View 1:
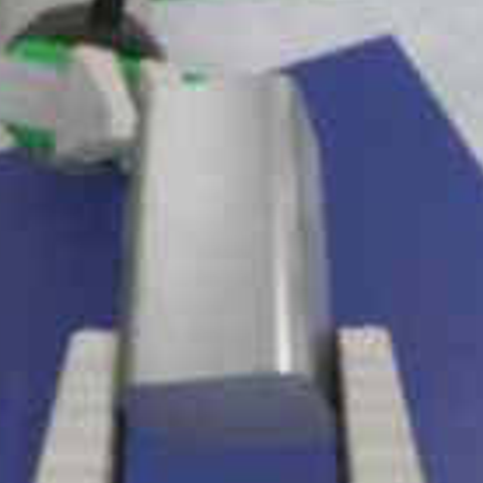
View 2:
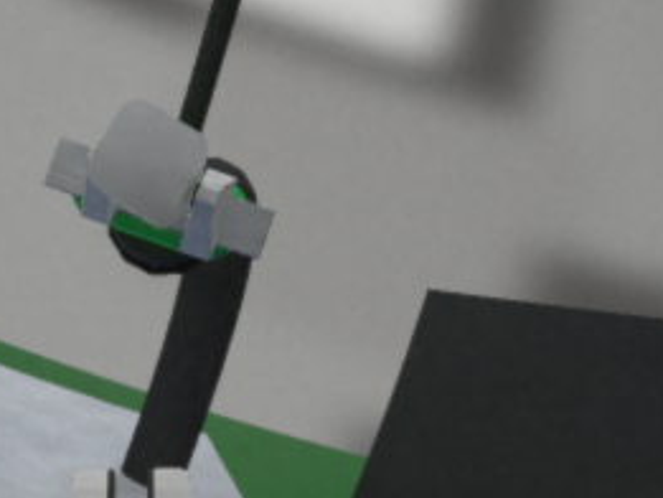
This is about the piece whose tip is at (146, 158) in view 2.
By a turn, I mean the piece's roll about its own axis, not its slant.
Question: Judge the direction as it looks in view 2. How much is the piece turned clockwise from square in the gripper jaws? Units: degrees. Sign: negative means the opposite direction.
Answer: +12
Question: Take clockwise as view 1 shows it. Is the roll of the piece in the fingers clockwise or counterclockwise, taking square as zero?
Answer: counterclockwise
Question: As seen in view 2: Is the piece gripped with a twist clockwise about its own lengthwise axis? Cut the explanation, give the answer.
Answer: yes
